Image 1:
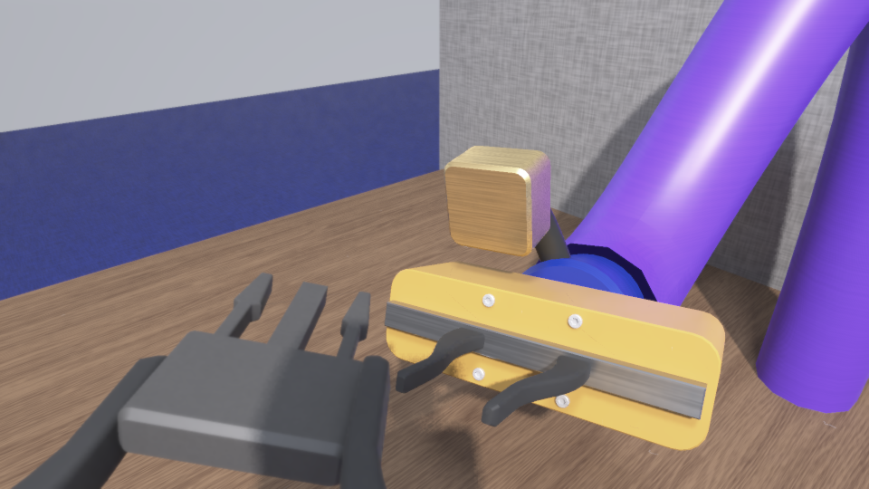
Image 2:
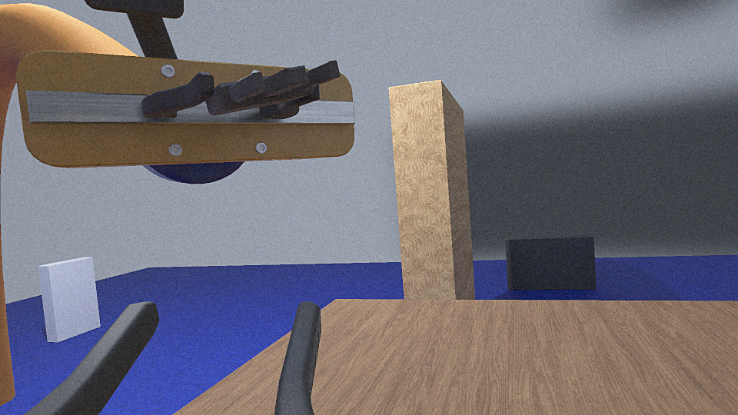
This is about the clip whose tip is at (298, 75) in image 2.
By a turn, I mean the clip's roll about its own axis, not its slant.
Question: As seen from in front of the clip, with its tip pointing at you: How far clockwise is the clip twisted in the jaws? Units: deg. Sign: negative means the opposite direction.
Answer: -12

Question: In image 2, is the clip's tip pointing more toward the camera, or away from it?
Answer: toward

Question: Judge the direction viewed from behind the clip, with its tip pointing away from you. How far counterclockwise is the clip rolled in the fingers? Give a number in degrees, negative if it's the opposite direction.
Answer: -12
